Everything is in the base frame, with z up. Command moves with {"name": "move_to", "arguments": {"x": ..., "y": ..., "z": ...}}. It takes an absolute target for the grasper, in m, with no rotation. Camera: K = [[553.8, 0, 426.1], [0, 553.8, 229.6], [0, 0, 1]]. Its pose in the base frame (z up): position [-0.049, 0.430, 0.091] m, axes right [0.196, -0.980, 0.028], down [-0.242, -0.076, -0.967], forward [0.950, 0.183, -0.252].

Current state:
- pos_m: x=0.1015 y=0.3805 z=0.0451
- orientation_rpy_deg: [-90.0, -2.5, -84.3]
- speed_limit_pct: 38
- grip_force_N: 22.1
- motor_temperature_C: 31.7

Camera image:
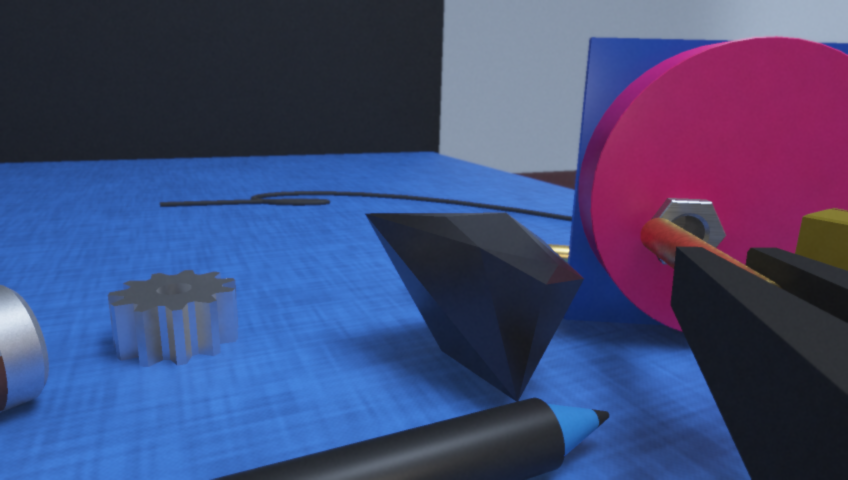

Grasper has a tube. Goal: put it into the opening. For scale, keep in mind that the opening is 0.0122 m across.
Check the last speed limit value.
38%
